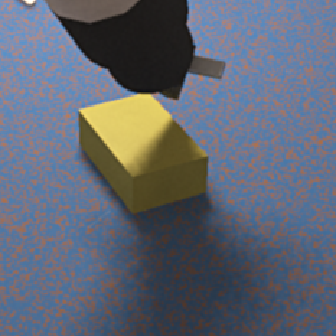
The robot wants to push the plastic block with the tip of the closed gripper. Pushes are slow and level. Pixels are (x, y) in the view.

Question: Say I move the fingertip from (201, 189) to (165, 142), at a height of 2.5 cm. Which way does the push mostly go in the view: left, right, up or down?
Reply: up

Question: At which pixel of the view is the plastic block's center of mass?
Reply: (140, 149)

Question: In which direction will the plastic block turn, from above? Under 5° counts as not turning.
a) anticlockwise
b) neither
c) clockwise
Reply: a
